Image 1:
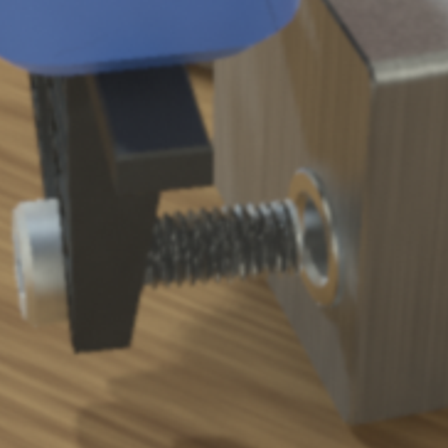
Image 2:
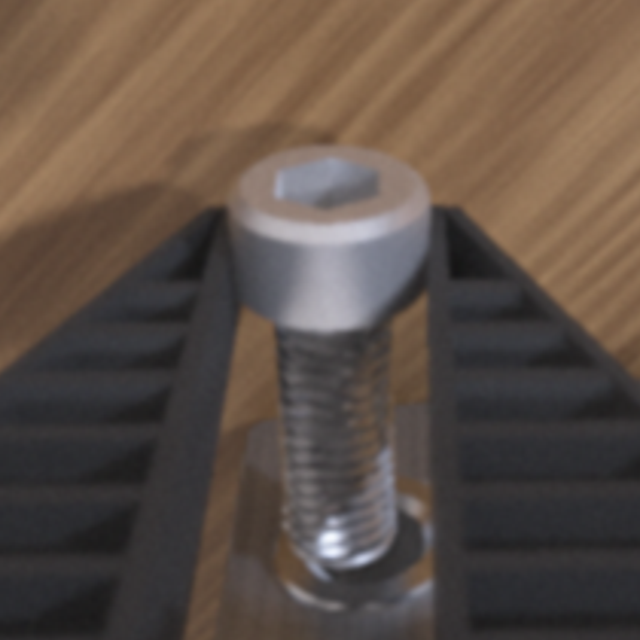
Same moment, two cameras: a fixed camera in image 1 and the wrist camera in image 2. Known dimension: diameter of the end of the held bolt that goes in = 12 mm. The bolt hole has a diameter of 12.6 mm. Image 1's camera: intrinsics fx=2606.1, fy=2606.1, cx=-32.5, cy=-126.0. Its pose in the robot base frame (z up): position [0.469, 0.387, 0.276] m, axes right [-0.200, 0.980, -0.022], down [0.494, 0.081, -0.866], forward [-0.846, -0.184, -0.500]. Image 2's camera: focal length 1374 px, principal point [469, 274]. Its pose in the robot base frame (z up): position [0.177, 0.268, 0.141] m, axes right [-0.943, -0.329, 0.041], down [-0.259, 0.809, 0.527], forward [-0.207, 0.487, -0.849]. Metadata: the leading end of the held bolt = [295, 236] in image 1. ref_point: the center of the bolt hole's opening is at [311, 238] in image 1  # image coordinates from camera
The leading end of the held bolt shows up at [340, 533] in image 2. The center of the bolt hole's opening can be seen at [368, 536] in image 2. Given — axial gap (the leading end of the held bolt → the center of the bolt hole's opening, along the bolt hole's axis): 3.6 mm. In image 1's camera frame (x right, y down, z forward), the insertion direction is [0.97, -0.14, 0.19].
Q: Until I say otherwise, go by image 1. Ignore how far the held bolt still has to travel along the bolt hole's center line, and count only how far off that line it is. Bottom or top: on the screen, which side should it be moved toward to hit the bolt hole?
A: bottom

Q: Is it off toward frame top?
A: Yes

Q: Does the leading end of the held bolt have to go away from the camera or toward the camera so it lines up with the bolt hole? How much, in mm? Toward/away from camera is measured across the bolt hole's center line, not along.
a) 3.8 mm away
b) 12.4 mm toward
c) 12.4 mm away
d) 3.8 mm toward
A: a

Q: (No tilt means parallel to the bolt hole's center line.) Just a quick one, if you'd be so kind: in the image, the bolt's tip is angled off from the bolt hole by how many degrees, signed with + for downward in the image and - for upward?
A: +4°

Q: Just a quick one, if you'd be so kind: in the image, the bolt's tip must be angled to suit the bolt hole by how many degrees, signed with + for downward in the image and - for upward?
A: -4°

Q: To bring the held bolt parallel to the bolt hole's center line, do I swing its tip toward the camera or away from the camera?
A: Away

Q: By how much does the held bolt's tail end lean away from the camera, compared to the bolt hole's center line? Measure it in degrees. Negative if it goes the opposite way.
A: 6
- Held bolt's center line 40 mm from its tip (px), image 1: [33, 264]
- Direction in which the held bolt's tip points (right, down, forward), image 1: [0.99, -0.09, 0.07]
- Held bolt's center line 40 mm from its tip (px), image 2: [329, 204]
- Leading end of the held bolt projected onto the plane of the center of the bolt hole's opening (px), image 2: [345, 557]
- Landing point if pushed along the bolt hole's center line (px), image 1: [317, 232]
